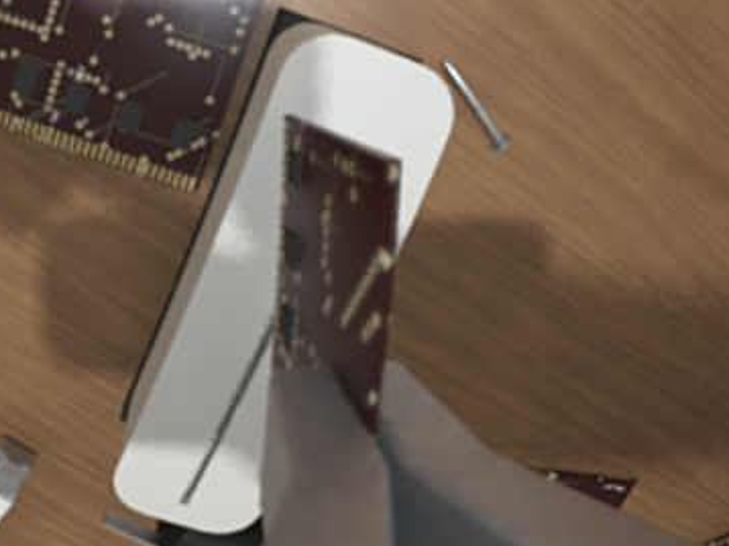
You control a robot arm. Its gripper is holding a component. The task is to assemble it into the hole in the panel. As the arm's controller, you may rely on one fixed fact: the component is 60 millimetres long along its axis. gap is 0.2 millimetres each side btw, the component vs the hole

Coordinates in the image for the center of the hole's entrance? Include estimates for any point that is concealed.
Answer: (253, 366)

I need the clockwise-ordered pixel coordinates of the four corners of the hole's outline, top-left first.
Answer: (325, 194), (334, 197), (189, 501), (181, 499)

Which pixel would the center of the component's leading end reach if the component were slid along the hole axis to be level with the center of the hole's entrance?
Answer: (275, 313)

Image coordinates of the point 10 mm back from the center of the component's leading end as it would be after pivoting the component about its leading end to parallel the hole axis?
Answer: (280, 351)

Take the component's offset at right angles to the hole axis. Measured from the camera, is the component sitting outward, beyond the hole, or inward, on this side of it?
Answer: Inward

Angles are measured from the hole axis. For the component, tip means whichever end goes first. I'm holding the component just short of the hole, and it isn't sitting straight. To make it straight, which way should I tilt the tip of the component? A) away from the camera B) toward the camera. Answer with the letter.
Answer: B

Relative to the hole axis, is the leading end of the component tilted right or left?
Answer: Left

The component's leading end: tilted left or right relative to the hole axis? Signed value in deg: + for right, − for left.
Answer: -7

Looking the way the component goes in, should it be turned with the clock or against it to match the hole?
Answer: With it

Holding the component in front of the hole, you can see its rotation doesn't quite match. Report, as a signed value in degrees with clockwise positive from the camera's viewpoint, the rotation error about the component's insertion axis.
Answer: -18 degrees

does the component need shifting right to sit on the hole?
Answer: no

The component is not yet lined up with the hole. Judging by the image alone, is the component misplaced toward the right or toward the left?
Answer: Toward the right
